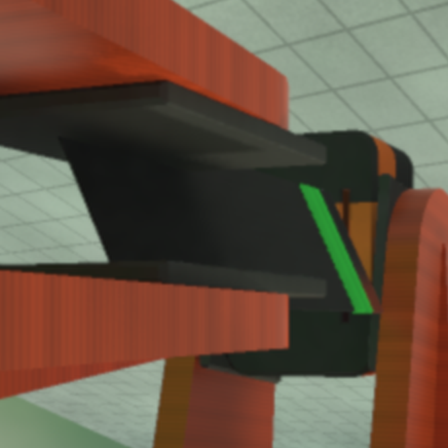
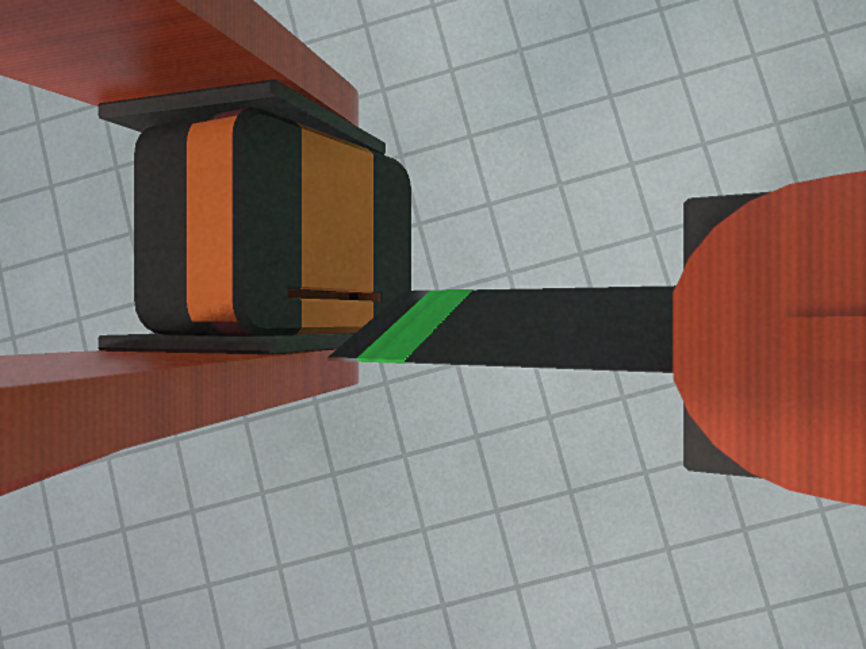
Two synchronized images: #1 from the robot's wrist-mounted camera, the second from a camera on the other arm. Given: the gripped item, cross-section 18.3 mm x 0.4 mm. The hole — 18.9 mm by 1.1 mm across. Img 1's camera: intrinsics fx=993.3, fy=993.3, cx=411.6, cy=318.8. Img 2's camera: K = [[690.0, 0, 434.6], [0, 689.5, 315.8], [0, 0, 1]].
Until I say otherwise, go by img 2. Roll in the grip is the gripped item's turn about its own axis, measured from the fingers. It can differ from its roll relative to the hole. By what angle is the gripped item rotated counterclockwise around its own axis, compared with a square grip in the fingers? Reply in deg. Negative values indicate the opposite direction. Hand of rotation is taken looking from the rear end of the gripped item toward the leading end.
26
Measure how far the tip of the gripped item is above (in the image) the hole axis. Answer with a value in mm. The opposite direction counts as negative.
-3.4
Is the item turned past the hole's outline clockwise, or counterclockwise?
counterclockwise
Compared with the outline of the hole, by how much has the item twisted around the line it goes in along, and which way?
Anticlockwise, 26°.
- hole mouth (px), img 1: (345, 256)
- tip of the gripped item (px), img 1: (355, 252)
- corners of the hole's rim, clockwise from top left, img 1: (342, 189), (349, 189), (348, 322), (341, 322)
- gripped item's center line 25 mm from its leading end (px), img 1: (271, 237)
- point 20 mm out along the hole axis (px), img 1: (281, 245)
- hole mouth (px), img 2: (340, 295)
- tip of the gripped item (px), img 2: (369, 322)
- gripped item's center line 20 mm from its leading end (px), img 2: (524, 323)
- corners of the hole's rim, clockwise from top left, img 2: (289, 288), (381, 293), (381, 301), (289, 297)
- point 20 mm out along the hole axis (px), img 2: (486, 292)
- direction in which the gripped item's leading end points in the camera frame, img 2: [-0.88, 0.00, 0.48]
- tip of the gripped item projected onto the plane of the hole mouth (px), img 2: (340, 322)
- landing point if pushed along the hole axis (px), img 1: (367, 254)
